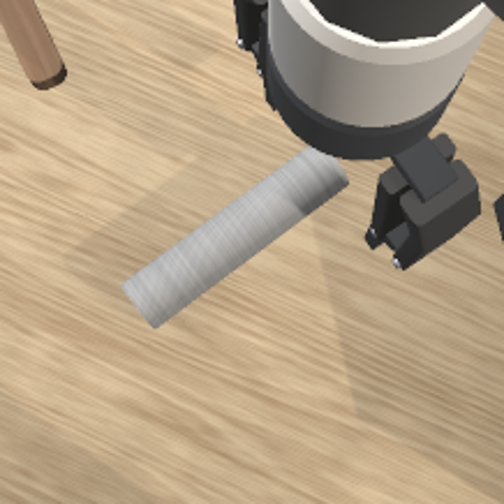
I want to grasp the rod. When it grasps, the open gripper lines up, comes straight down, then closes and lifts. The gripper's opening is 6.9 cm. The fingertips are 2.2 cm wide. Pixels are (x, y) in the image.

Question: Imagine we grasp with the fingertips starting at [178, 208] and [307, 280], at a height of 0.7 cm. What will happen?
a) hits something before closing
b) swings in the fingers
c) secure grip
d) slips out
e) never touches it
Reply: c
